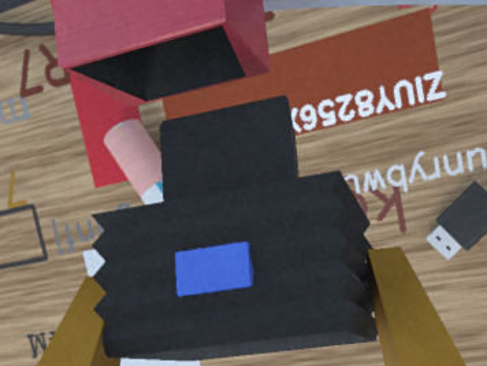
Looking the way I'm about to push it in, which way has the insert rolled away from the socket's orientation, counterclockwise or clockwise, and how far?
Clockwise, 3°.
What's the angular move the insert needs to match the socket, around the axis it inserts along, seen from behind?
3 degrees counterclockwise
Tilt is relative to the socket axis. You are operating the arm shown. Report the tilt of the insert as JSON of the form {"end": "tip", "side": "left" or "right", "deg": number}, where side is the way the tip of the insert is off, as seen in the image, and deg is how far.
{"end": "tip", "side": "right", "deg": 2}
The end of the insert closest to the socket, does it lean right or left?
It leans right.
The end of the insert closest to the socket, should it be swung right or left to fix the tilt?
It should be swung left.
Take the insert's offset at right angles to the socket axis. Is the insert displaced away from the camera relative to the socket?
Yes
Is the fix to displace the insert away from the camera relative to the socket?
No
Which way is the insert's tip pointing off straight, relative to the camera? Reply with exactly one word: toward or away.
away
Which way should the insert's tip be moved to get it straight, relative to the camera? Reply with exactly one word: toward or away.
toward
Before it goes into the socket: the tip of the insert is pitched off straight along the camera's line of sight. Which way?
Away from the lens
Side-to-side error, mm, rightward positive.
12 mm
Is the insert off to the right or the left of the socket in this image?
The right
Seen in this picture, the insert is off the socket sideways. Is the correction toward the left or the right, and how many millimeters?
Toward the left, 12 mm
